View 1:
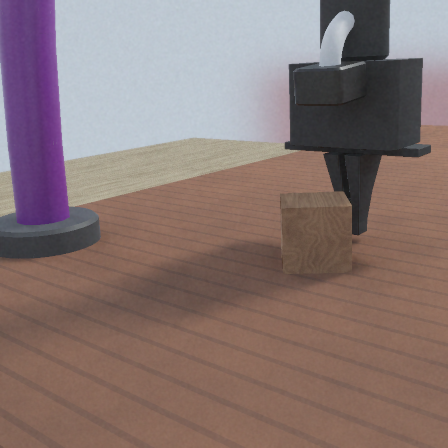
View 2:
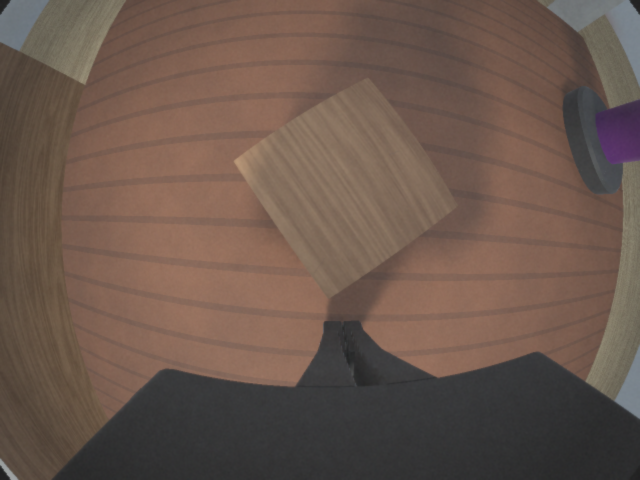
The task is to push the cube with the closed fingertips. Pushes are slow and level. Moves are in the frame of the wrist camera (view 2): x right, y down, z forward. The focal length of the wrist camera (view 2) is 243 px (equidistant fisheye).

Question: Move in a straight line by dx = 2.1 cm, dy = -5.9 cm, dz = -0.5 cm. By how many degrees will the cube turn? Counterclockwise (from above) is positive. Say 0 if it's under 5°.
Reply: 20

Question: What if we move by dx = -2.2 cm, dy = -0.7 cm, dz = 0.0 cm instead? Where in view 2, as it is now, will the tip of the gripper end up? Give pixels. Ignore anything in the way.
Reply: [292, 321]
